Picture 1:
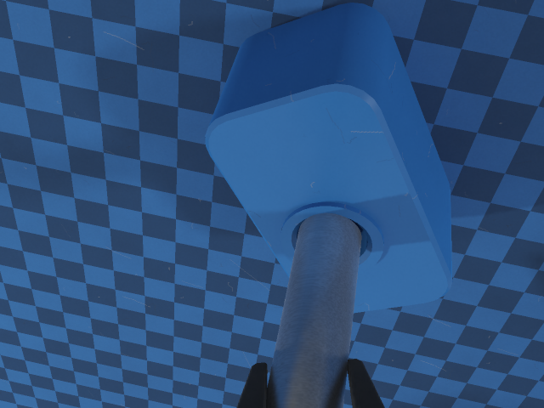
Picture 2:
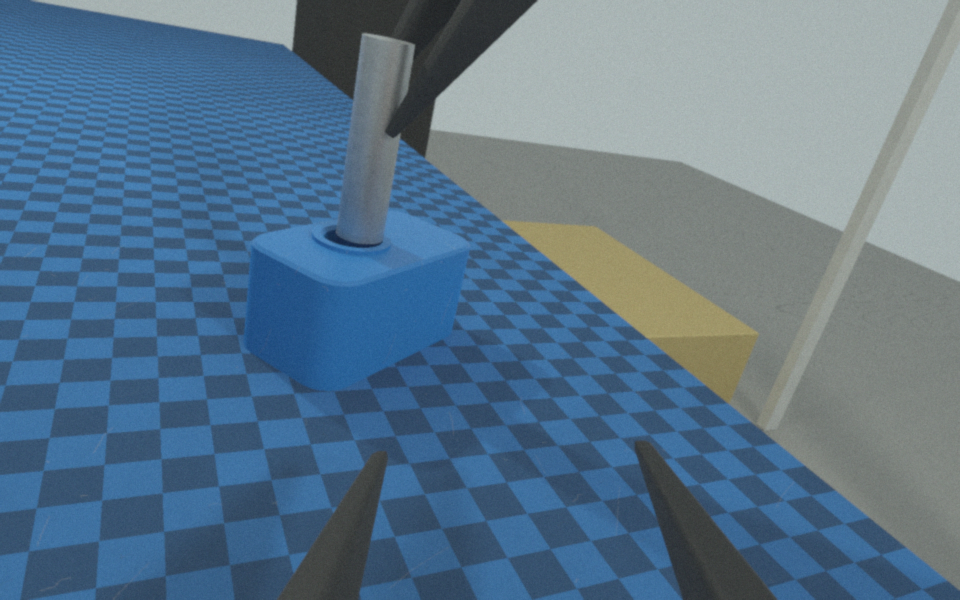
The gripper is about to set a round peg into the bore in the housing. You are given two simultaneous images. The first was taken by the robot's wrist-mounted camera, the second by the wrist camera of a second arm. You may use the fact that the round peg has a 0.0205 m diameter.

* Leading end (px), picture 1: x=330, y=235
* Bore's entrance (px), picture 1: x=331, y=243
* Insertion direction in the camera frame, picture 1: [0.17, -0.69, 0.70]
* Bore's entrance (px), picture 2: x=352, y=236
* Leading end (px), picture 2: x=359, y=235
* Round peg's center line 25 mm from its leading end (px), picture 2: x=368, y=179
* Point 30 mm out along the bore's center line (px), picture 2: x=361, y=168
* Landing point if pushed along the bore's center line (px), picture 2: x=359, y=235
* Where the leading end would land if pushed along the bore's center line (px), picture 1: x=330, y=235

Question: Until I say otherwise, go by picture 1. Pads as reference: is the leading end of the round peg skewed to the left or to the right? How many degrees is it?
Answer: 10.3 degrees right

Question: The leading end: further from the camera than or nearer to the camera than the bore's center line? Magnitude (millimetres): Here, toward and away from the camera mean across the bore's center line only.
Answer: 3.8 mm nearer

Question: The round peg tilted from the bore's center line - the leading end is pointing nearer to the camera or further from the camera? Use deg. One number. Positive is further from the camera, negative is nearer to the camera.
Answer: 0.0

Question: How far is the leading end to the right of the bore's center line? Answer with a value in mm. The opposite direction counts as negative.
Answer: -0.8

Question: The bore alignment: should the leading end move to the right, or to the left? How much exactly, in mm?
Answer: 0.8 mm right
